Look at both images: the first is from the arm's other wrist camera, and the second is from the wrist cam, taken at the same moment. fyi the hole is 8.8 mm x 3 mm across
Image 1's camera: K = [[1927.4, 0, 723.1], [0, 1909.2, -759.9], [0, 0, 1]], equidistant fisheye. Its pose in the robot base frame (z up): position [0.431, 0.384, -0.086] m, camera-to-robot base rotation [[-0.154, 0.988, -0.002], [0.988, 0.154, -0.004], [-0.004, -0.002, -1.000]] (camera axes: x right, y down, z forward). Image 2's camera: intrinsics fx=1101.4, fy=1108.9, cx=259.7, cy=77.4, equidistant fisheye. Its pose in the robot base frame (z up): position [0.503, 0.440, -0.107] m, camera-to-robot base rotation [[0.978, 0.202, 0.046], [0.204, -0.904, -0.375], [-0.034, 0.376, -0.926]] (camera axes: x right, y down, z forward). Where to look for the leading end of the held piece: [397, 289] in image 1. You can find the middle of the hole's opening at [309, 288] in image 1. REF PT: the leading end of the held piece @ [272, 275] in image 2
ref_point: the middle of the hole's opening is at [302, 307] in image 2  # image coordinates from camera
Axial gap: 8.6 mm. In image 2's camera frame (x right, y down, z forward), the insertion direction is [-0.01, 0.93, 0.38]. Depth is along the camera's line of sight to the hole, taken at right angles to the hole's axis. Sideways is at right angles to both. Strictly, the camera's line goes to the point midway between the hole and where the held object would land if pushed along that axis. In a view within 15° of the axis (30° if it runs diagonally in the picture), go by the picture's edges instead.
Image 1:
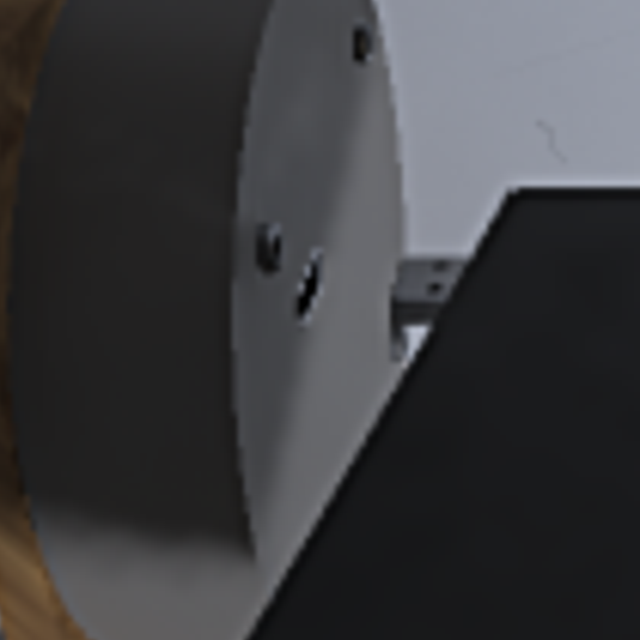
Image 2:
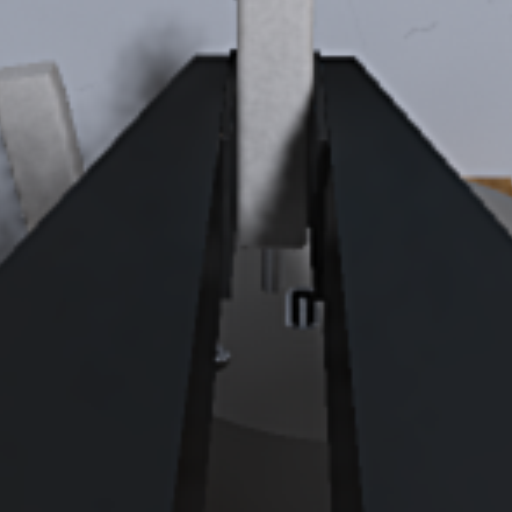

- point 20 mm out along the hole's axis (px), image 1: [554, 292]
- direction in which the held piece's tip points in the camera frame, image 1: [-1.00, 0.05, 0.00]
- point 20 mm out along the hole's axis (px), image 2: [307, 165]
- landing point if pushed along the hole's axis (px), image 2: [271, 334]
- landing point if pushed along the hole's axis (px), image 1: [288, 286]
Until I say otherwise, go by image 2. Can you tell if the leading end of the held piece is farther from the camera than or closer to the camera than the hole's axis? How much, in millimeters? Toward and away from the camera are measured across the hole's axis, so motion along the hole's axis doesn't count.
closer, 6.1 mm
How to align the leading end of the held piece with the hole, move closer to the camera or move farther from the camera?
farther
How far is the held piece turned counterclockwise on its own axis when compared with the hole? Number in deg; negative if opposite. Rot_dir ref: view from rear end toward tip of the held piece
+1
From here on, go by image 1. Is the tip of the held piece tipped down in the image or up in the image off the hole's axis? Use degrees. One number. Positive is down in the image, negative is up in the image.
0
